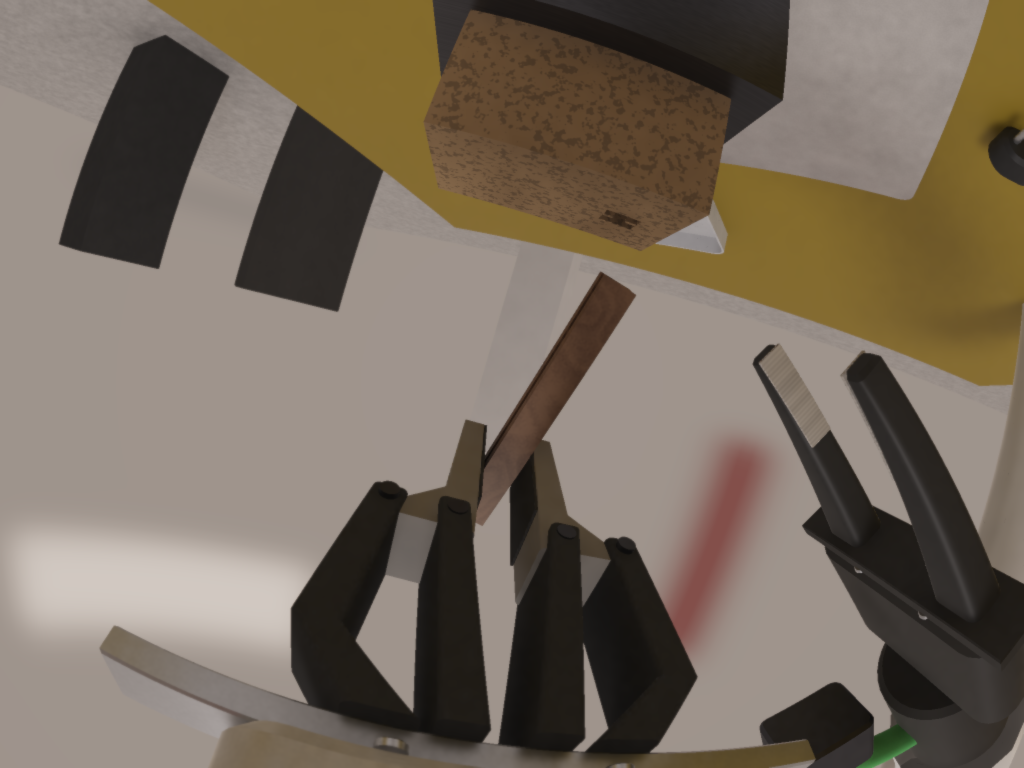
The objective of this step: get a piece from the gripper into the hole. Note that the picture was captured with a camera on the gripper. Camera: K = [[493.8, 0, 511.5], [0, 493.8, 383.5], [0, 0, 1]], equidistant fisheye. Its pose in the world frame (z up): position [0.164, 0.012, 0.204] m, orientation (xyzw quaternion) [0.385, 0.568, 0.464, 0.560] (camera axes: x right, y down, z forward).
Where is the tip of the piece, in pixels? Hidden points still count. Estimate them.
[618, 282]

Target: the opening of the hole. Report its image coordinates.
[619, 220]

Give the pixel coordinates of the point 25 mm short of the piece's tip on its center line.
[568, 360]

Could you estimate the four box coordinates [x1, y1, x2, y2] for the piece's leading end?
[601, 271, 635, 294]

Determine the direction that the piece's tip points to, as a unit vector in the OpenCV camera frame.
[0.50, -0.81, -0.32]

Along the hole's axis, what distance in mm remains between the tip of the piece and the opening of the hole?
22.0 mm

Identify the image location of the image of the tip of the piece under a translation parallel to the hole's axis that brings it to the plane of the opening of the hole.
[638, 206]

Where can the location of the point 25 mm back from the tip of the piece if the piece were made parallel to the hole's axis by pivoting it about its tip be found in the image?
[592, 374]

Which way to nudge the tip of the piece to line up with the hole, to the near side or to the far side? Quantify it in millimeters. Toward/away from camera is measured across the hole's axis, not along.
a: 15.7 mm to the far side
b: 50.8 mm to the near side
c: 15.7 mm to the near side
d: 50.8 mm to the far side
a

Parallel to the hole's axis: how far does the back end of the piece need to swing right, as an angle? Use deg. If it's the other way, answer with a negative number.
16

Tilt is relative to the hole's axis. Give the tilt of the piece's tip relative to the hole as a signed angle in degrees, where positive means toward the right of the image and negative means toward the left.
+16°

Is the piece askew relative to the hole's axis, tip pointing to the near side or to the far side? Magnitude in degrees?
14° to the near side

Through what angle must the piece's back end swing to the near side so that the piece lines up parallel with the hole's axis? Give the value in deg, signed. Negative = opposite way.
14

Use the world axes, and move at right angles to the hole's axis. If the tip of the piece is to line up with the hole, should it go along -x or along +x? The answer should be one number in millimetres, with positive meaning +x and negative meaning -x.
16.3

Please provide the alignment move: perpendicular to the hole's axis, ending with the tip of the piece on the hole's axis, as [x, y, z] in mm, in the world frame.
[16.3, -0.5, 0.0]

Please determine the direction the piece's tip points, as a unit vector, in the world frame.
[-0.29, 0.22, -0.93]

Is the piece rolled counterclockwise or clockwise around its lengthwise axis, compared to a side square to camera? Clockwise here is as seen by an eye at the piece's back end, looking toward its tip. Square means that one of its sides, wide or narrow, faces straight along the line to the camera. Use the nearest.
clockwise

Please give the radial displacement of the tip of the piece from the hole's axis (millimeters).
16.3
